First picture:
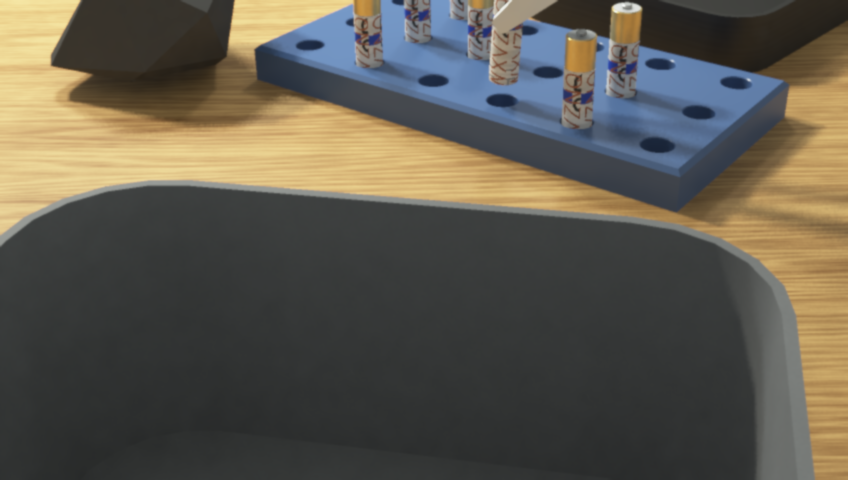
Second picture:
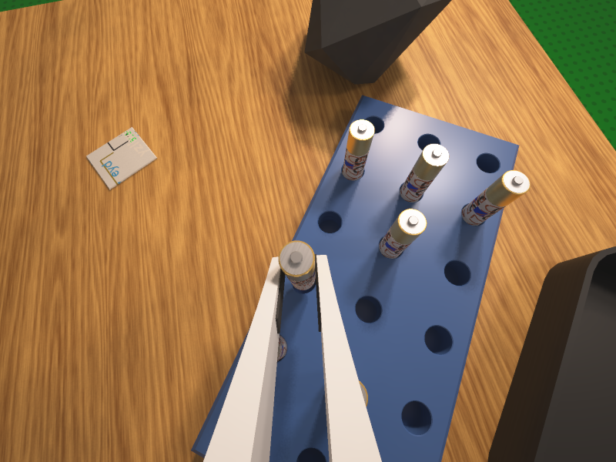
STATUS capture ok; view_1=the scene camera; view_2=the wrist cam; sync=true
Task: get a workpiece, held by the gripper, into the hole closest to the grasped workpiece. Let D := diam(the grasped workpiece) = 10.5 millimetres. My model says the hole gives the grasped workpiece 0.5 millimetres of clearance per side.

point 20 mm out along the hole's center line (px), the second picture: (301, 271)
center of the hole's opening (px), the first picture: (502, 100)
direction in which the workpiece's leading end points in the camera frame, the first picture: [-0.04, 0.85, 0.53]
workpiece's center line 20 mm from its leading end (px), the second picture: (300, 270)
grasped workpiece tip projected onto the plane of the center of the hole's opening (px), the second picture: (303, 281)
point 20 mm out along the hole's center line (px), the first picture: (503, 48)
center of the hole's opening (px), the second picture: (303, 280)
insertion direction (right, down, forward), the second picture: [0.03, 0.33, 0.94]

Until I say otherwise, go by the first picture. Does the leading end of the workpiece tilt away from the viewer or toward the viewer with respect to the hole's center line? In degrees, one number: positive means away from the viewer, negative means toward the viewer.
1
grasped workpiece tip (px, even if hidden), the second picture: (302, 277)
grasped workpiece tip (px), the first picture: (503, 79)
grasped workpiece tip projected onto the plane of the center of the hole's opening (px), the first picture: (503, 100)
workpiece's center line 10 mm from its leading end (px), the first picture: (505, 53)
